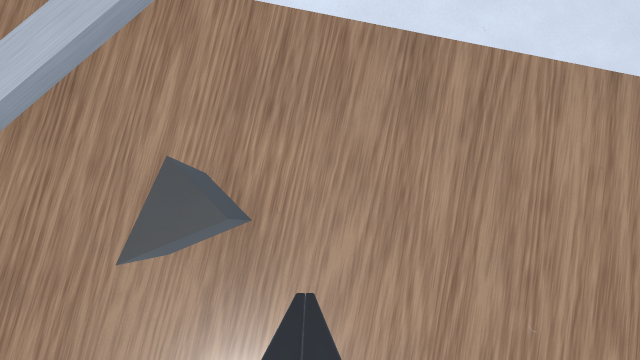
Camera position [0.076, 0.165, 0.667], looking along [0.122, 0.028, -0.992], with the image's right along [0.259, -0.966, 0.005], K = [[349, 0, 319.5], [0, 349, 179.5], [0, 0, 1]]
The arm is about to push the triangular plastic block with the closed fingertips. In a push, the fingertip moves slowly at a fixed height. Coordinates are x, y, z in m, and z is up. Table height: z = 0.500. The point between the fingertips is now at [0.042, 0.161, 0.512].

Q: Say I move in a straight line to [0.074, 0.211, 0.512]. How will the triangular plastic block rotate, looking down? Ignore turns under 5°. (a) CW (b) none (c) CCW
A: c
